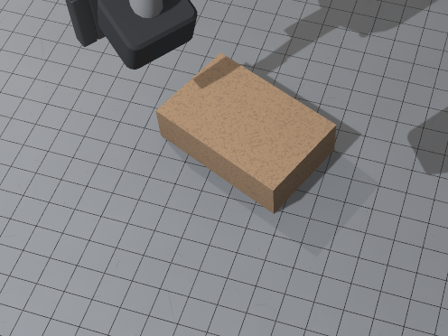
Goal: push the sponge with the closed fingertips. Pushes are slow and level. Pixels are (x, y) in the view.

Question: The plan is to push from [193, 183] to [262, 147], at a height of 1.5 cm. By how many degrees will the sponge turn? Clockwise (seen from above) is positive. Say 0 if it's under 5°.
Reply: -27
